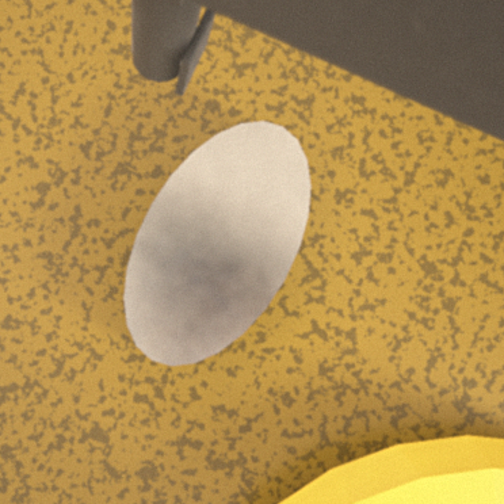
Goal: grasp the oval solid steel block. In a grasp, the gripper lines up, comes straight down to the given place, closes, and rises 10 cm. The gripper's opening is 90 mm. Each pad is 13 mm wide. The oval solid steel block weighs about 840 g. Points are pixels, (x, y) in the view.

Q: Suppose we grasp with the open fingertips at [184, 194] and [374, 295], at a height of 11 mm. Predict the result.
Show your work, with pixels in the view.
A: Way in: a finger hits the oval solid steel block at [172, 174].
Answer: A finger hits the oval solid steel block on the way in.
